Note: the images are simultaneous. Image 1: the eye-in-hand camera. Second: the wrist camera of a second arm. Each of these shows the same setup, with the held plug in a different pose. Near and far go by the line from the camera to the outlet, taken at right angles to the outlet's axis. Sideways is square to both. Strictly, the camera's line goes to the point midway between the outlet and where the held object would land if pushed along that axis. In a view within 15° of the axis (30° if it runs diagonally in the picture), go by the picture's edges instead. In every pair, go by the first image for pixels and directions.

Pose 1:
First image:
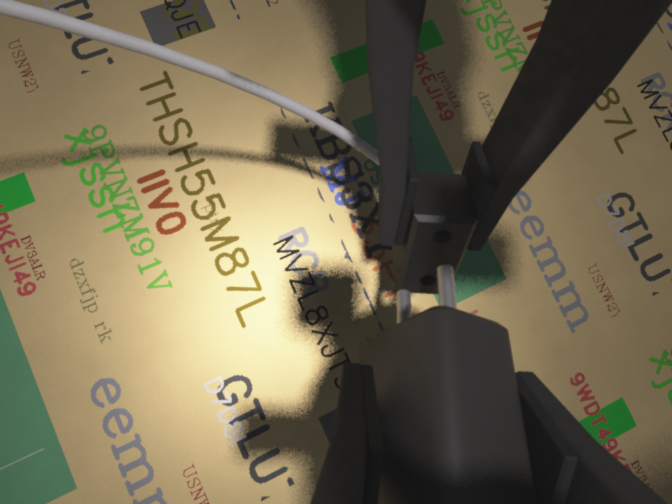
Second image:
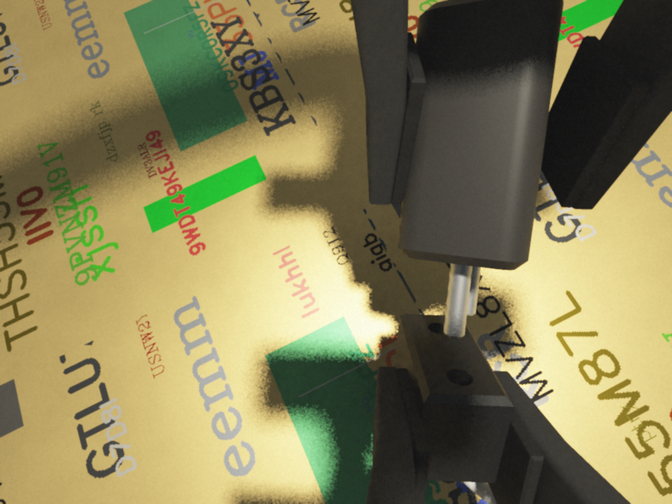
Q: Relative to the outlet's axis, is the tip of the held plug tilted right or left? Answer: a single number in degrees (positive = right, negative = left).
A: 5

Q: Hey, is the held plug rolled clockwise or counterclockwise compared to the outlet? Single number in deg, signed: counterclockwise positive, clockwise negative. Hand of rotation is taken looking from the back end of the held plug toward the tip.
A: -26

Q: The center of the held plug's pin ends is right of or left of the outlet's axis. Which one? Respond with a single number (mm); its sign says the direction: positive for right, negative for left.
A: -4.2

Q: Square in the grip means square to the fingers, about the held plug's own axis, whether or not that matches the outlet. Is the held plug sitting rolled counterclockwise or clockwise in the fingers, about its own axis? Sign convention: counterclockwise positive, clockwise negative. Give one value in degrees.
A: -26

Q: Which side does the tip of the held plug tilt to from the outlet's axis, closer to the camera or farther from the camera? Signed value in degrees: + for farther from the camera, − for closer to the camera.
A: -11
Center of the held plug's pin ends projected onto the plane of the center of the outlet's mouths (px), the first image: x=421, y=267

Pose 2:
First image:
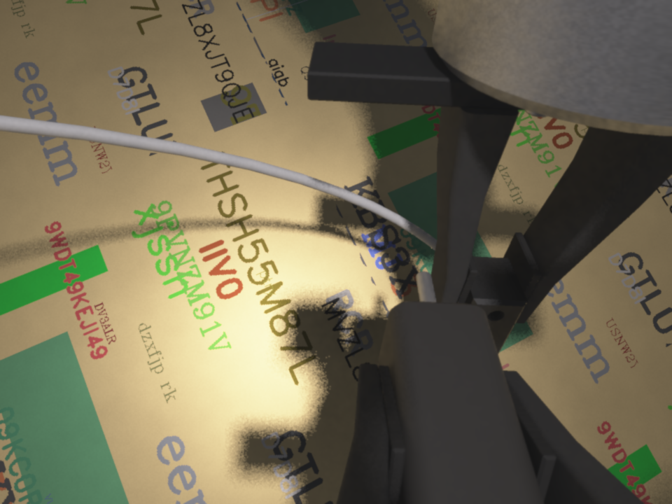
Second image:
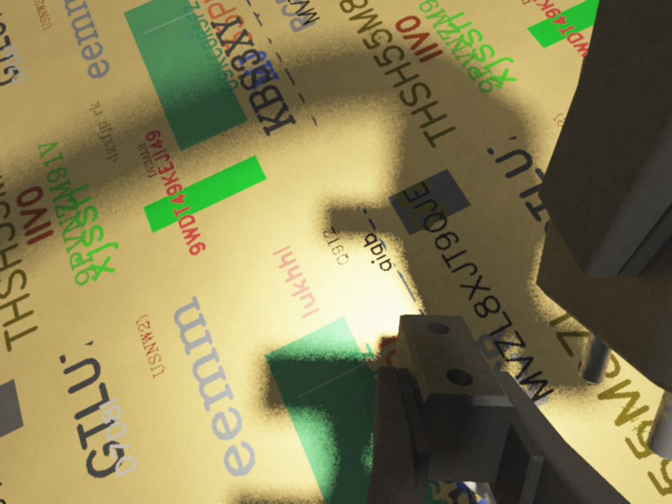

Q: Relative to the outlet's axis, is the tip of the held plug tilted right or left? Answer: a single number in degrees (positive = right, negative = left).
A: 1

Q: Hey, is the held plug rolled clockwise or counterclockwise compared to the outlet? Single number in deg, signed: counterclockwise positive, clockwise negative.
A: 0

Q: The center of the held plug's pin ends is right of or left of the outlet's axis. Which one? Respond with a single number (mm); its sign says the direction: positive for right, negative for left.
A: -18.7

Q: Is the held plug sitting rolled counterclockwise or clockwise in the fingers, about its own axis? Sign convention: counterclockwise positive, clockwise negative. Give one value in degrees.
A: 0

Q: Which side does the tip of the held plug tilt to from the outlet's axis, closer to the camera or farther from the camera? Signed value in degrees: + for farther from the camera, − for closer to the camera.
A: -2
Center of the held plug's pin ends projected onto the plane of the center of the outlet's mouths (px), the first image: x=416, y=294
